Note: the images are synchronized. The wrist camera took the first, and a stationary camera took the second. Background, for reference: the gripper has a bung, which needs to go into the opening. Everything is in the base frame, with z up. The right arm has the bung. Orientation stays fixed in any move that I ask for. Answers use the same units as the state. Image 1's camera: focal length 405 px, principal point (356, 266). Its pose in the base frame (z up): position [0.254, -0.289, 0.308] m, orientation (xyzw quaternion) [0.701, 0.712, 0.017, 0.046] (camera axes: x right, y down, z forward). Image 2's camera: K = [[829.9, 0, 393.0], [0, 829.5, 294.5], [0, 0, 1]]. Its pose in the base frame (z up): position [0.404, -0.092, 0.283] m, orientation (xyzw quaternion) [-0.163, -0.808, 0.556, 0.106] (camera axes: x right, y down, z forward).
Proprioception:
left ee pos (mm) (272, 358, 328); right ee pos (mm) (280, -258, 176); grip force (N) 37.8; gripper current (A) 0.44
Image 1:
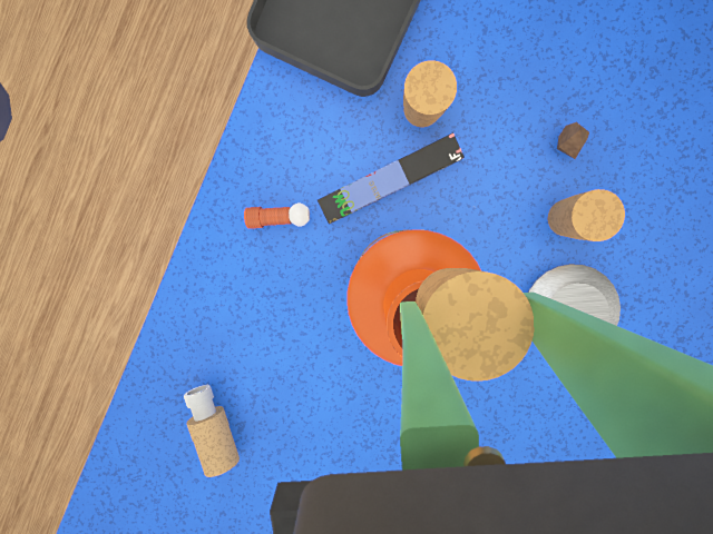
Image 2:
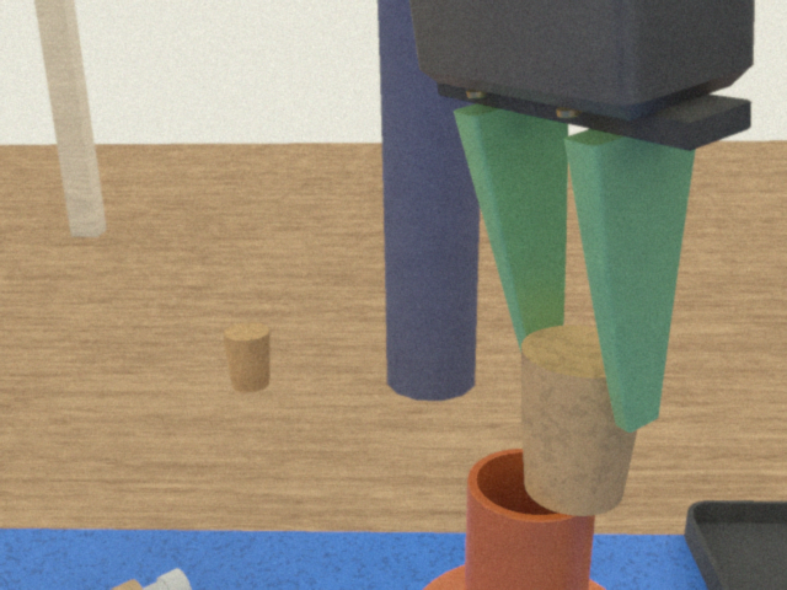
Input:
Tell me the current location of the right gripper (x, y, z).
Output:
(280, -258, 176)

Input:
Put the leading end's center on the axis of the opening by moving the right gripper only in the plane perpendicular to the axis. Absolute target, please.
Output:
(289, -265, 176)

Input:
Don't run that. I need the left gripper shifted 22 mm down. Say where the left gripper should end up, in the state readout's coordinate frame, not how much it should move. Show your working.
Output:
Now at (272, 358, 328)
Move by (0, 0, -22)
x: 272 + 0 = 272
y: 358 + 0 = 358
z: 328 - 22 = 306
Final answer: (272, 358, 306)
